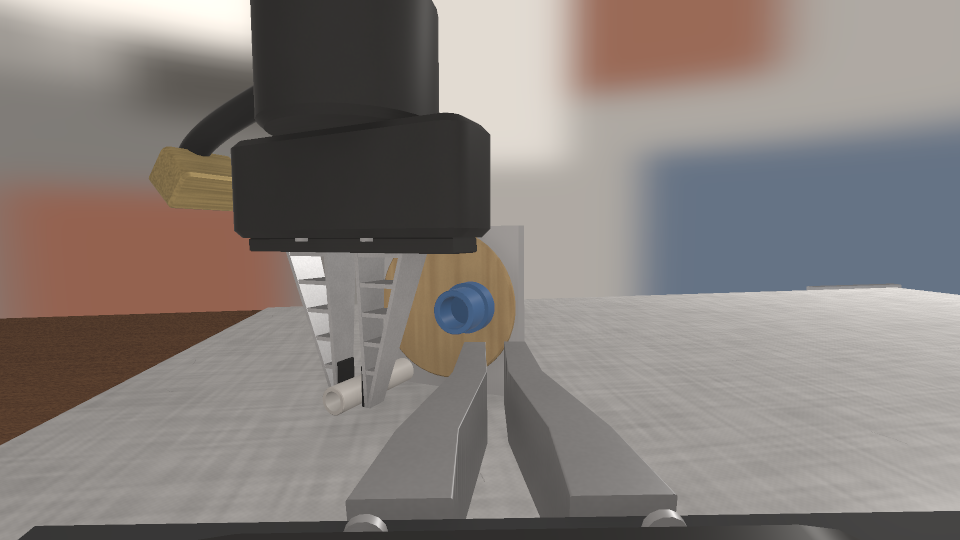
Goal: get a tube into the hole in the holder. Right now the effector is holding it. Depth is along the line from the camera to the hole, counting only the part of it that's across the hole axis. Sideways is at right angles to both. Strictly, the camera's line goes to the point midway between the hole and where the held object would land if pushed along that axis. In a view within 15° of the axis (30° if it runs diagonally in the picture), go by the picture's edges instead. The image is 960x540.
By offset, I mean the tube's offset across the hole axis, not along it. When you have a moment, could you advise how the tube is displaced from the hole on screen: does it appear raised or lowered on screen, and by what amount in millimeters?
Lowered, 16 mm
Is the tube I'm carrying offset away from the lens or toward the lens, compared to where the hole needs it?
It's offset away from the lens.
